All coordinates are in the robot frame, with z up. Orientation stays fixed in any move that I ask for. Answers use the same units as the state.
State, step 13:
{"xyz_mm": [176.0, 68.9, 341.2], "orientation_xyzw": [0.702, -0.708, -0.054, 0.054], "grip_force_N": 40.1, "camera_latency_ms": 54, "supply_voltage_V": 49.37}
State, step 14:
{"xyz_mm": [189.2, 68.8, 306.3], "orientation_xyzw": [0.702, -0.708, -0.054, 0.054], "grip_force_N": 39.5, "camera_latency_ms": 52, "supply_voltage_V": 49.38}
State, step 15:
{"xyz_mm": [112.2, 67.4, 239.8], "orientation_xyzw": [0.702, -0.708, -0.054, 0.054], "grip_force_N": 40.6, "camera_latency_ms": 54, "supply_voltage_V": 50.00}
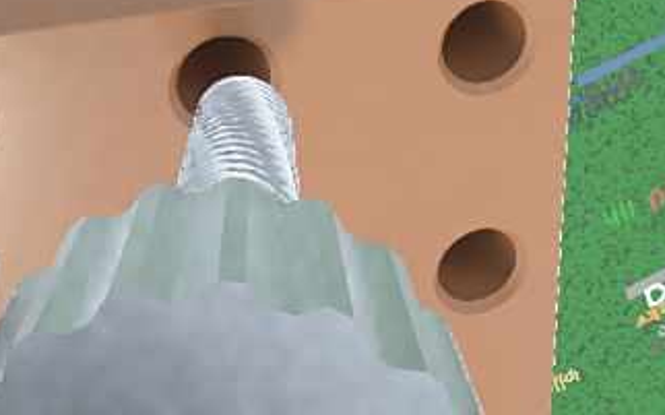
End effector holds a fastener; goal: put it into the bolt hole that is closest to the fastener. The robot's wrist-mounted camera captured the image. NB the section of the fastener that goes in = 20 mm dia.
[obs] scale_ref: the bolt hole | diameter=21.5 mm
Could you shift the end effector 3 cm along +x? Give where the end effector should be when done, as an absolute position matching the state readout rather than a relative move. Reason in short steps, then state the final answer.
Now at [112.2, 67.4, 239.8]
Move by [30.0, 0.0, 0.0]
x: 112.2 + 30.0 = 142.2
y: 67.4 + 0.0 = 67.4
z: 239.8 + 0.0 = 239.8
Answer: [142.2, 67.4, 239.8]
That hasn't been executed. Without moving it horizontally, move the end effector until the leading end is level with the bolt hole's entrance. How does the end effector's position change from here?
[0.0, 0.0, -14.6]
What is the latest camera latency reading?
54 ms
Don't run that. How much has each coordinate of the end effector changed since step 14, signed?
[-77.0, -1.4, -66.5]
